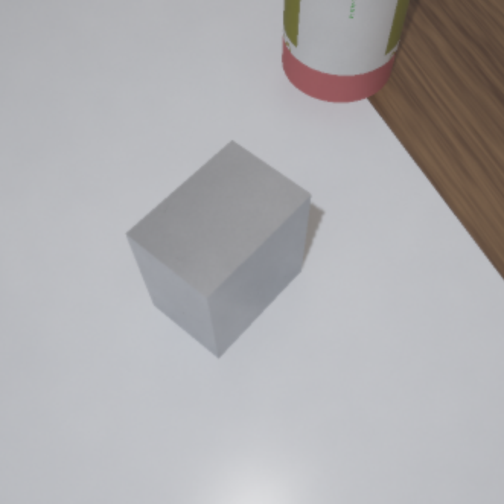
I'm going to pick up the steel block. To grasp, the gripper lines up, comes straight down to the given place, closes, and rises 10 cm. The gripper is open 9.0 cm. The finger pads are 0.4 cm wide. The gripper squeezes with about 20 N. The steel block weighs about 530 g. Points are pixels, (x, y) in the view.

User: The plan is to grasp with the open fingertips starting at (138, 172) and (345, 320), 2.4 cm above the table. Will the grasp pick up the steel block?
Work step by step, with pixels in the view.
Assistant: Way in: clear.
The fingers overlap it by 2.3 cm from their tips.
Width at the pads: 3.1 cm
Once gripped, the pads press on it head-on.
Weight: about 530 g
Center of mass: (225, 254), 0.6 cm horizontally from the middle of where it's gripped
The pads can hold that.
Answer: Yes.
